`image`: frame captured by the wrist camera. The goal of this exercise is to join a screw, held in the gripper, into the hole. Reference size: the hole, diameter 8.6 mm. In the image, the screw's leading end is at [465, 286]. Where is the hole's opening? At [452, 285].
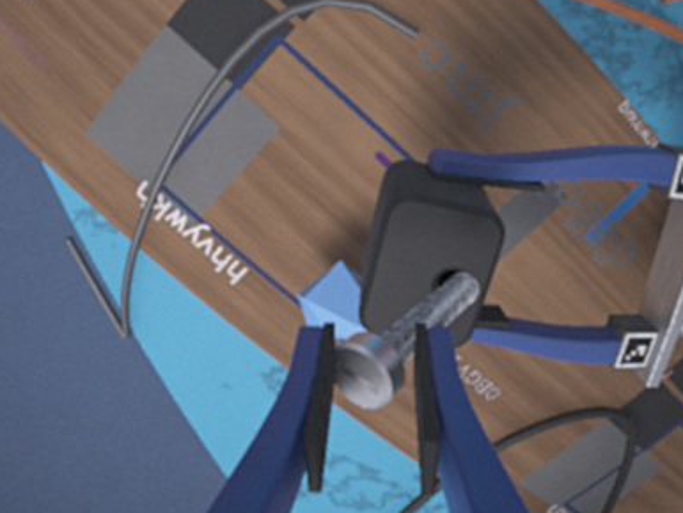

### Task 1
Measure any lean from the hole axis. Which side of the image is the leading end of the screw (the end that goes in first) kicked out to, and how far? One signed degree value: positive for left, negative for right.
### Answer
-34°
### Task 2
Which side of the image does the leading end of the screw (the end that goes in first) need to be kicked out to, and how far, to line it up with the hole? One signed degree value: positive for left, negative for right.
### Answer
34°
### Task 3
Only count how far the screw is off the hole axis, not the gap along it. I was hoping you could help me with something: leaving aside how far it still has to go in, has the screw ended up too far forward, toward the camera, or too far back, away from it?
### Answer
forward
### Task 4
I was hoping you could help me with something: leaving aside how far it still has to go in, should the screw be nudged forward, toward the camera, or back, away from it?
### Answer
back
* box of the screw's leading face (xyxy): [452, 272, 479, 300]
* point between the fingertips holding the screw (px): [374, 347]
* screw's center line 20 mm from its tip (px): [424, 322]
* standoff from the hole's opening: 19.9 mm
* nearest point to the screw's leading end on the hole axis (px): [460, 318]
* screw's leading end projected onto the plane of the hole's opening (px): [456, 256]
